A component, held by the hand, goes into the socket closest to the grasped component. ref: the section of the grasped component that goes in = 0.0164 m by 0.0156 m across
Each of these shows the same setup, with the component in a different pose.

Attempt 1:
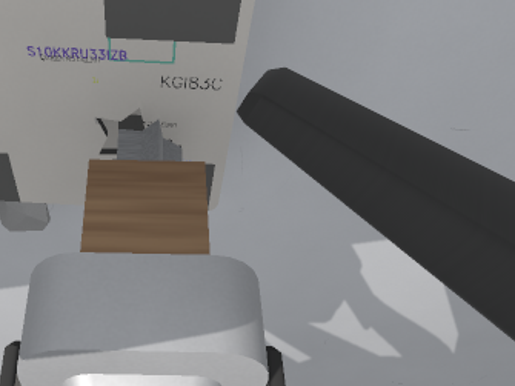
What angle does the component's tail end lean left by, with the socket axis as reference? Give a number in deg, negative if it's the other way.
-3
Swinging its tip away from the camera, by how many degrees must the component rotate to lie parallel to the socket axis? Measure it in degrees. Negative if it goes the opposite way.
-1
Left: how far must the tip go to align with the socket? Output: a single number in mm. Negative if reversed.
+4.9

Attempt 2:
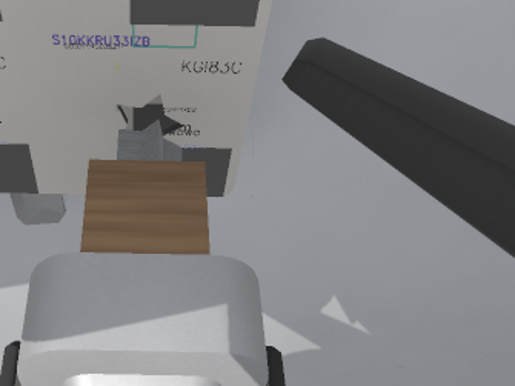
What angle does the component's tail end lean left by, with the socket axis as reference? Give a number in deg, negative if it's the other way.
0
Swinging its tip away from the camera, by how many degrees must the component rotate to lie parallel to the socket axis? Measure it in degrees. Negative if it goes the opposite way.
0
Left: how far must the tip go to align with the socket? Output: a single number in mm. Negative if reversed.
0.0
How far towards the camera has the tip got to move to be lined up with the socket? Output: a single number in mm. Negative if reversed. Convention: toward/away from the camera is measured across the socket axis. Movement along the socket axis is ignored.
0.0

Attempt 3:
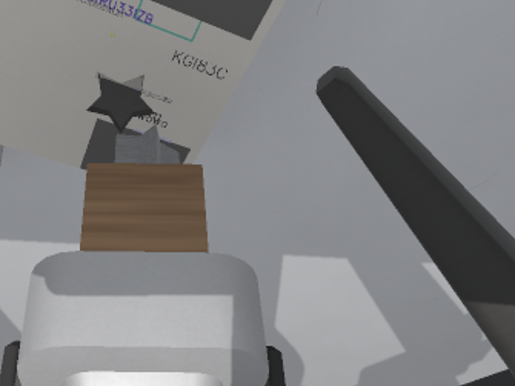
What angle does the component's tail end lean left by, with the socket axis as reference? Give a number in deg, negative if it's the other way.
0
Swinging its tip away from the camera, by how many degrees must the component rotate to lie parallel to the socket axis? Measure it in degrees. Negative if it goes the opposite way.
-1
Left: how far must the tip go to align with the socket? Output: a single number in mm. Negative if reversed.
+6.4
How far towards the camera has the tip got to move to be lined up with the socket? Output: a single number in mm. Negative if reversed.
+5.2

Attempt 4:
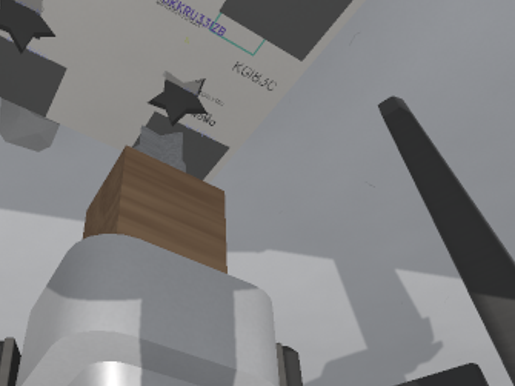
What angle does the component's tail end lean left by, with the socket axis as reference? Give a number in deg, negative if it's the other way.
+2
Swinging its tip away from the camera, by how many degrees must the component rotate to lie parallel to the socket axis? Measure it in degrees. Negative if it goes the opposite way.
-2
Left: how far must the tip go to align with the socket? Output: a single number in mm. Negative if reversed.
-6.2
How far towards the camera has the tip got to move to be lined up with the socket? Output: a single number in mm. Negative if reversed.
-6.1

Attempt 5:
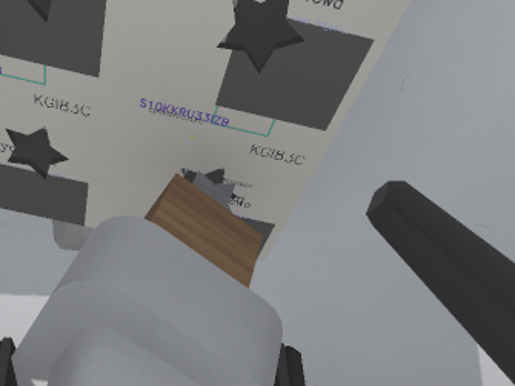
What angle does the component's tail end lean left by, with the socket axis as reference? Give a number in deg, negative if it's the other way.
+9
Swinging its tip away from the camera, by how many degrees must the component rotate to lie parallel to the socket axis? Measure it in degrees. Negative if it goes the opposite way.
-13
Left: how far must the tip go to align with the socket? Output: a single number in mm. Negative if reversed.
+1.5
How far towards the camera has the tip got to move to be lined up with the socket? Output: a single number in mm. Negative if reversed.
-0.7

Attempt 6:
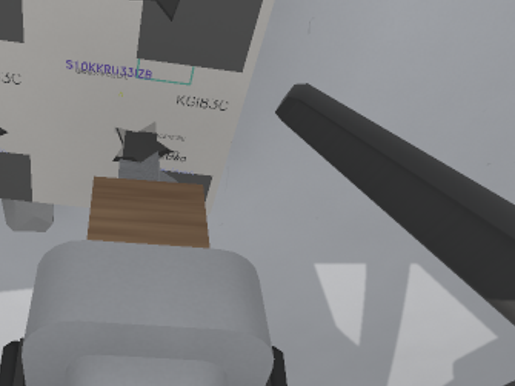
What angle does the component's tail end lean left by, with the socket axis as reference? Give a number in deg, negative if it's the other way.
0
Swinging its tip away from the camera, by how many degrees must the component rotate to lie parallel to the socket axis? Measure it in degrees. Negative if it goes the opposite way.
-6
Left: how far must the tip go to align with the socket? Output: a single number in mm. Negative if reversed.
+1.3
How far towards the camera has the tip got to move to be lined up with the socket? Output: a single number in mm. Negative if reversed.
-3.6

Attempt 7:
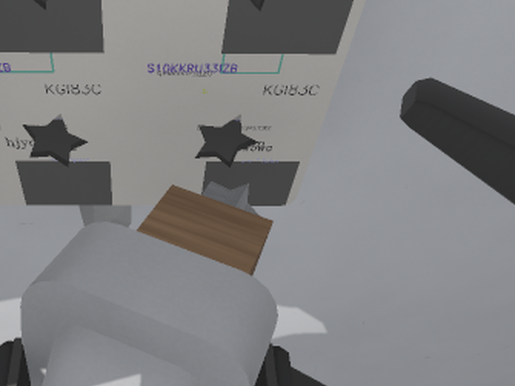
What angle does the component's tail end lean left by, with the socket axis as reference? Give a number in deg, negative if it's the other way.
+19
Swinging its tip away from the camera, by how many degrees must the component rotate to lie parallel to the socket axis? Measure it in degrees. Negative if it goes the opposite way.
-21
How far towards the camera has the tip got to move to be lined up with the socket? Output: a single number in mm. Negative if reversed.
+5.0

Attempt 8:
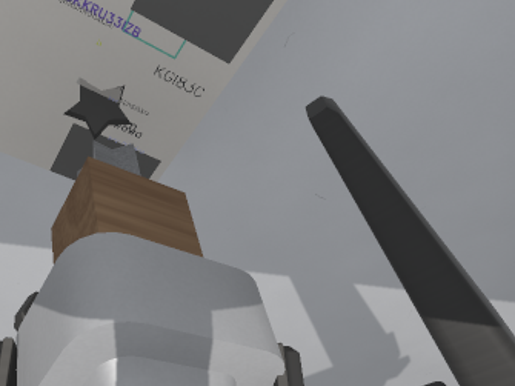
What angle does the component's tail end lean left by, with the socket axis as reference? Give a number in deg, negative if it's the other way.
-6
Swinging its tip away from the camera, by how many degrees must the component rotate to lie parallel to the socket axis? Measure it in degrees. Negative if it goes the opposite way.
-4
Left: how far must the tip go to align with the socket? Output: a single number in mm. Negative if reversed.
+2.7
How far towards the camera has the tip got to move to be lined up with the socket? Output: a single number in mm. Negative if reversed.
+7.0
